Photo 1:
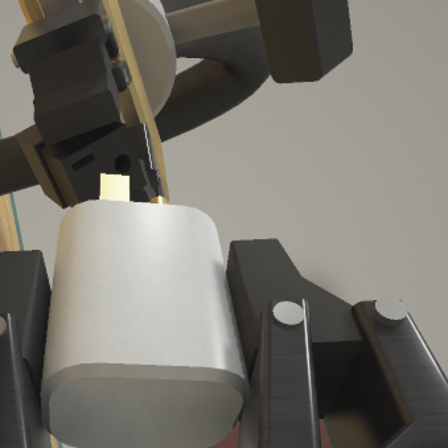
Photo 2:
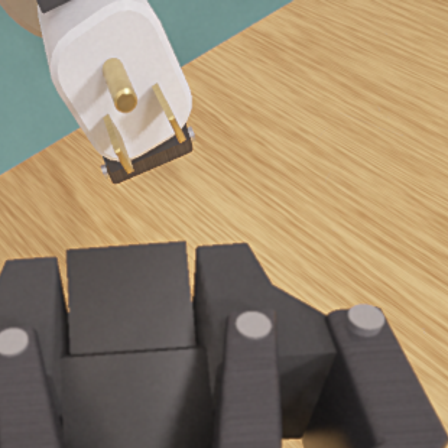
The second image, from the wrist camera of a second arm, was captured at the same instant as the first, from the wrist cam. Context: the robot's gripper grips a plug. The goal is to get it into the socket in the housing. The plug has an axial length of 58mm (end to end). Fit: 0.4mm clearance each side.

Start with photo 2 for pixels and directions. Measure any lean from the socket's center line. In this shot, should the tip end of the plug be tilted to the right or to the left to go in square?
It should be tilted to the left.
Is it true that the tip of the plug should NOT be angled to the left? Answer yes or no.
no
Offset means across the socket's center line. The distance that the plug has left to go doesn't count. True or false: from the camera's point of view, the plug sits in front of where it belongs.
False
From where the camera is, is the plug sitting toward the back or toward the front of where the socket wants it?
back
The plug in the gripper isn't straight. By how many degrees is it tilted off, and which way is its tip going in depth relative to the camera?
31°, tip toward the camera
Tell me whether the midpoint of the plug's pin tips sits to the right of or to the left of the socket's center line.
Right
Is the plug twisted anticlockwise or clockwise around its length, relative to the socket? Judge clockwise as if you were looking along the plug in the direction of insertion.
Clockwise
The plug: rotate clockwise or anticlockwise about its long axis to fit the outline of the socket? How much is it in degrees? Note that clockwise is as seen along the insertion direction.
Anticlockwise, 23°
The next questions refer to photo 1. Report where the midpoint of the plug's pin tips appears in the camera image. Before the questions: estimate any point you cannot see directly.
(133,201)
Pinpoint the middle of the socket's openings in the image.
(106,173)
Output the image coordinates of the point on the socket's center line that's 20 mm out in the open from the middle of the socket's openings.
(138,191)
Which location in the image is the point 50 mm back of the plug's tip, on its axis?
(142,377)
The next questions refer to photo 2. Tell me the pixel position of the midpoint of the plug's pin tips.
(139,126)
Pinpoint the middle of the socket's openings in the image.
(127,266)
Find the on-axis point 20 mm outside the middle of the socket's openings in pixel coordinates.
(120,165)
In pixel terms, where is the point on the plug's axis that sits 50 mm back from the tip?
(102,36)
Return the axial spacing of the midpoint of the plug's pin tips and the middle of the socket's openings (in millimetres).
31.7 mm
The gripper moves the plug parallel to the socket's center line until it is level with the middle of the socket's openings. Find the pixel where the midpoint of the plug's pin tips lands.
(151,276)
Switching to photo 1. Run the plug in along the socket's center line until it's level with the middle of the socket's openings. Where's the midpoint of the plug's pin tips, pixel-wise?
(81,170)
